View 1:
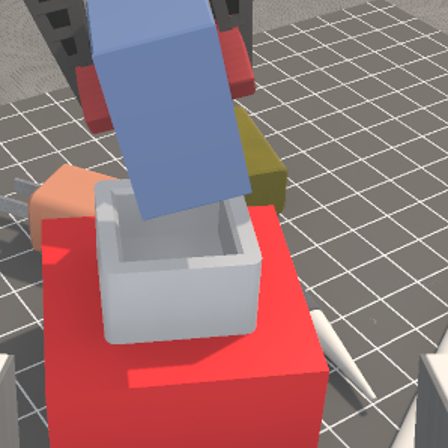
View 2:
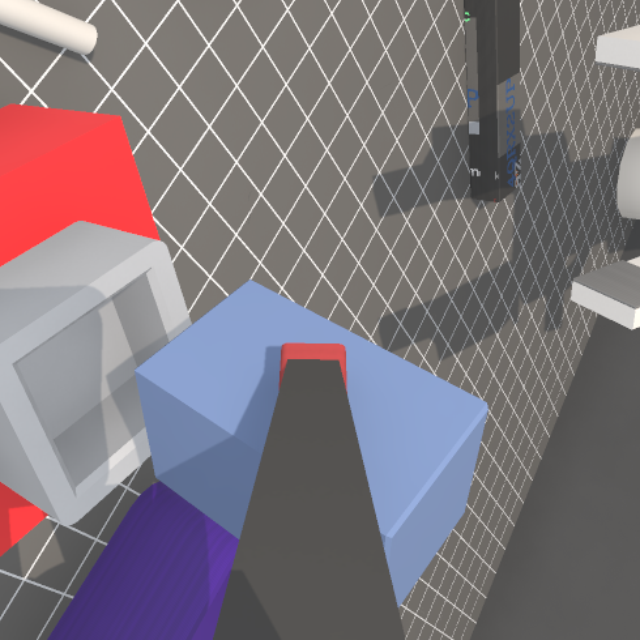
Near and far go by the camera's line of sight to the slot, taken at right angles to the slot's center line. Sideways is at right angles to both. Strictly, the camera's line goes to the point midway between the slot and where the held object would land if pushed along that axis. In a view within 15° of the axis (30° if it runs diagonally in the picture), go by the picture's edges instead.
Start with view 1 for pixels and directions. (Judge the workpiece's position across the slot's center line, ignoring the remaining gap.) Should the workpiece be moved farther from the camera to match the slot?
Yes
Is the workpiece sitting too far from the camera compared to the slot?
No
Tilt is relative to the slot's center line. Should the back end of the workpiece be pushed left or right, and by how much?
Right, 13.4°
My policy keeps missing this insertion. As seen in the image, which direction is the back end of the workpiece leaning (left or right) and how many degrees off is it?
Left, 13.4 degrees
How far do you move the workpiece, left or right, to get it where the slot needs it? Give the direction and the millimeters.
4.0 mm left
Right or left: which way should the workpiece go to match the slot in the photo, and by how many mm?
Left, 4.0 mm
